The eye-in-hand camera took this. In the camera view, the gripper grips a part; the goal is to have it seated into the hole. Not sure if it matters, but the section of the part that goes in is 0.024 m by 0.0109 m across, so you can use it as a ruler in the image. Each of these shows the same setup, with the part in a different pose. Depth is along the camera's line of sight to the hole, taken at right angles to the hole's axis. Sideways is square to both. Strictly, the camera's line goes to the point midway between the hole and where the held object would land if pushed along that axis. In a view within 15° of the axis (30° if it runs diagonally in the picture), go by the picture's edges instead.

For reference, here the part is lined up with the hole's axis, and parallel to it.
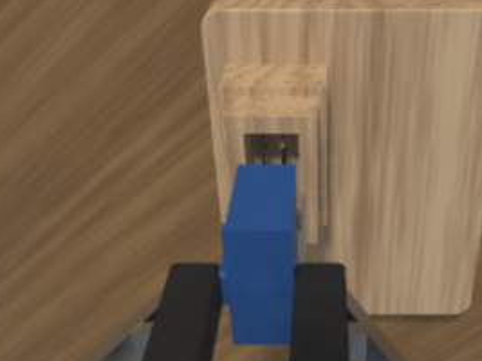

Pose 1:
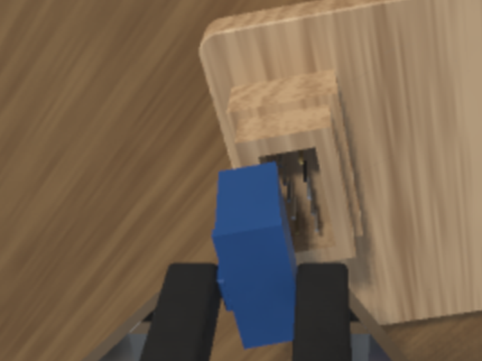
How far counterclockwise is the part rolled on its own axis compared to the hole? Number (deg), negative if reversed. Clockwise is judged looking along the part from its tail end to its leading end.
-2
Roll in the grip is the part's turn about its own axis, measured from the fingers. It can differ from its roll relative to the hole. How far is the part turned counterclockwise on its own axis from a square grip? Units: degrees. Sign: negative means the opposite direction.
8
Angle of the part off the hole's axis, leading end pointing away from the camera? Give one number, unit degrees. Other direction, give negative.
1
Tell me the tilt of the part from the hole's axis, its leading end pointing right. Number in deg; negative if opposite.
-4
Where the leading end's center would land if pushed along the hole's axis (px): [260, 207]
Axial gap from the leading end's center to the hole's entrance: 3.4 mm

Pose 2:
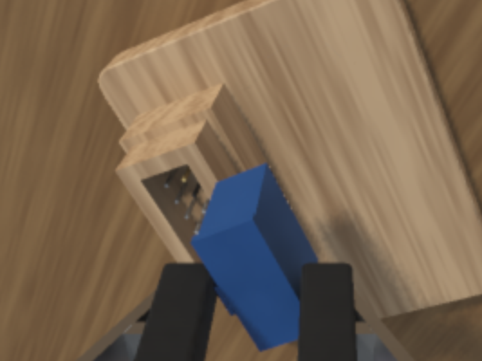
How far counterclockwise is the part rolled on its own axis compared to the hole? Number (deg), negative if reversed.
1
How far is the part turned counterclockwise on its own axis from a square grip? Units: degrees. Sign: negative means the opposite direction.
24
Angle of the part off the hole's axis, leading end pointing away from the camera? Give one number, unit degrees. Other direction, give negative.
6
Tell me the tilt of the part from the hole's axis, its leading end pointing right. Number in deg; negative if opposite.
-2
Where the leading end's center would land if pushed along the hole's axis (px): [271, 210]
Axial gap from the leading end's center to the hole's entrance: 3.9 mm

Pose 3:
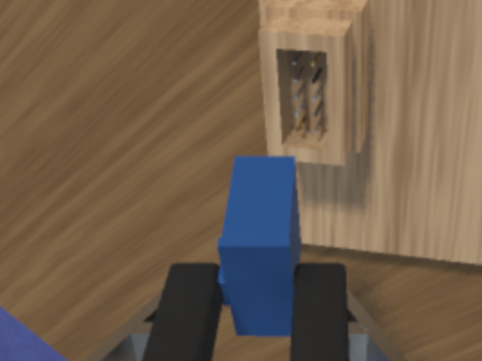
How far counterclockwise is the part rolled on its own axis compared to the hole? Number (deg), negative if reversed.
-1
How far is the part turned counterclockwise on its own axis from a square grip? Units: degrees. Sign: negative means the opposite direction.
1
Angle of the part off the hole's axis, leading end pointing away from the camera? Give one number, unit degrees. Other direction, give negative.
-5
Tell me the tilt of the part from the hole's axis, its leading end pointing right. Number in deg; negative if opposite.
-15
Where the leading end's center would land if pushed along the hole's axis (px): [306, 128]
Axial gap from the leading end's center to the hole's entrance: 29.8 mm

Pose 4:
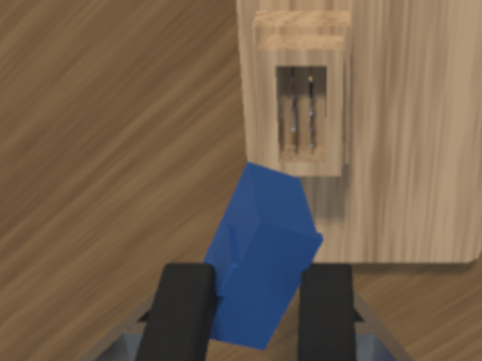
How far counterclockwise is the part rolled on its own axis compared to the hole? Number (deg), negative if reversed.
-25
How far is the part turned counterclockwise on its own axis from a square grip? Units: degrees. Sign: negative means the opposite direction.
-25
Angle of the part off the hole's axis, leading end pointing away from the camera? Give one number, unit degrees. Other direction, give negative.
2
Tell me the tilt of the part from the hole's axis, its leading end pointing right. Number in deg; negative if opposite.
-11
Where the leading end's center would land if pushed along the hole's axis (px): [262, 149]
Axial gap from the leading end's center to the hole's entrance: 29.9 mm

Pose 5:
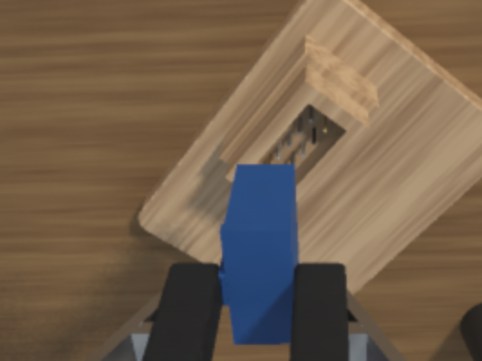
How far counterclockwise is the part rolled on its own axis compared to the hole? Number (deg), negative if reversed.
39
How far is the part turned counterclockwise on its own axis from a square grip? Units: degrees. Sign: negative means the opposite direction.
1
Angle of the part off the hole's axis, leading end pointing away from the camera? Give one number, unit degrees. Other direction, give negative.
0
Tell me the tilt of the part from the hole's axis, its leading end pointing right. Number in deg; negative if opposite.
0
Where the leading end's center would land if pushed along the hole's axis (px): [278, 146]
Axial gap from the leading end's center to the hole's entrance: 27.9 mm

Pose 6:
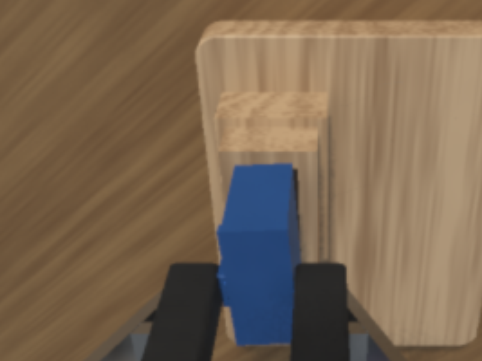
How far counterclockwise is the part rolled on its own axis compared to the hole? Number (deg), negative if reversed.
3
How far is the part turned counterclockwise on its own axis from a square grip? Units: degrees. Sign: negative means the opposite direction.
3
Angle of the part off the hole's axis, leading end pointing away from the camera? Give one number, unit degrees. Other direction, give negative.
0
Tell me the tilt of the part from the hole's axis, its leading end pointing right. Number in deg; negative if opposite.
0
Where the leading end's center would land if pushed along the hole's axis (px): [270, 211]
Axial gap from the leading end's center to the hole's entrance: 1.4 mm
